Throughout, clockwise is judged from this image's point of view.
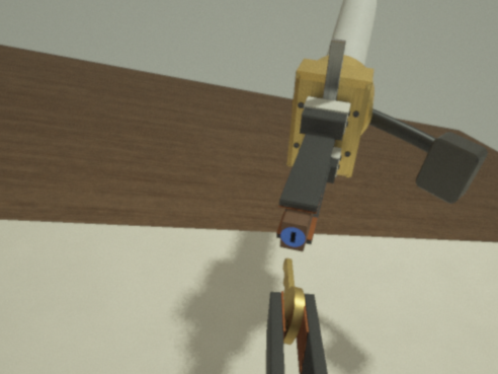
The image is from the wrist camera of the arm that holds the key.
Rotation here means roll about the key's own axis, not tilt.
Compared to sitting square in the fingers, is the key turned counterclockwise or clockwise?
clockwise
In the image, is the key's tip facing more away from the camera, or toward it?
away
